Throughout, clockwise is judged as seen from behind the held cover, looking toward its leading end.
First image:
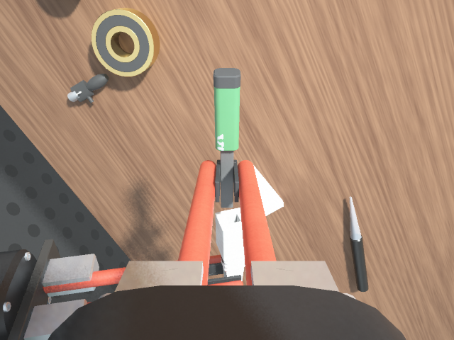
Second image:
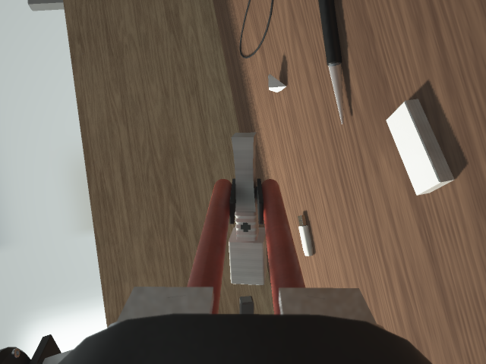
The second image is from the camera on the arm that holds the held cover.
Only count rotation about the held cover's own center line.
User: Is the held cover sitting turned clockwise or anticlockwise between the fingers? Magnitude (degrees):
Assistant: clockwise, 7 deg
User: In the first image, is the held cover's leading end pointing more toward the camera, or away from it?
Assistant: toward
